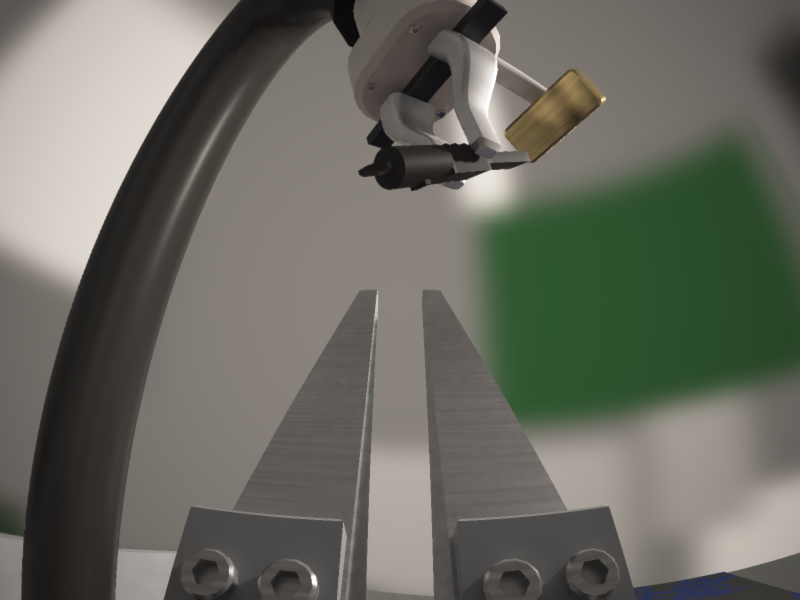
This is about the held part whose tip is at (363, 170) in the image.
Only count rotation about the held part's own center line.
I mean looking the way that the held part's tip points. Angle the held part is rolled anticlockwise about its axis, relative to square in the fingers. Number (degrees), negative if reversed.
20
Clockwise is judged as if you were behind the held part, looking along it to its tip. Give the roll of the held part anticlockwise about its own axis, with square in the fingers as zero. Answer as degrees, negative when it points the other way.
20
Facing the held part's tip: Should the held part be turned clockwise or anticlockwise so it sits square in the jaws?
Anticlockwise
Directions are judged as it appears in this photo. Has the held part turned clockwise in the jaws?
Yes
